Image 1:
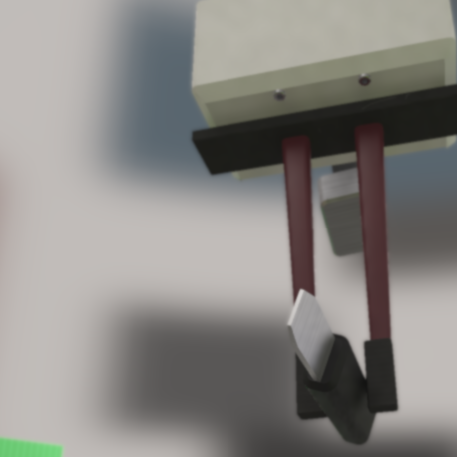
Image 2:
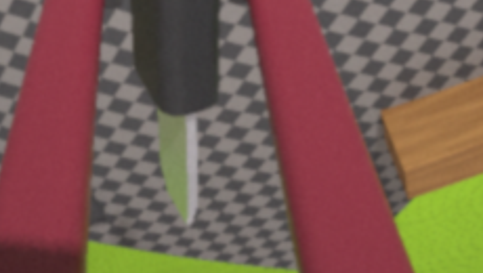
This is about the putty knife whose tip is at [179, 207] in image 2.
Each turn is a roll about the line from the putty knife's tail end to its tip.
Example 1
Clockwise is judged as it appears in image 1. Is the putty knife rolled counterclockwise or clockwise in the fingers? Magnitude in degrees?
Clockwise, 20.7°

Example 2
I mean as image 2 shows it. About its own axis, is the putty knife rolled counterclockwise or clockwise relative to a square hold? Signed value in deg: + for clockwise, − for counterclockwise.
-20.7

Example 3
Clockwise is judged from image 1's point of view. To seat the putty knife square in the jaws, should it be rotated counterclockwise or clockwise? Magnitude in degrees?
Counterclockwise, 20.7°
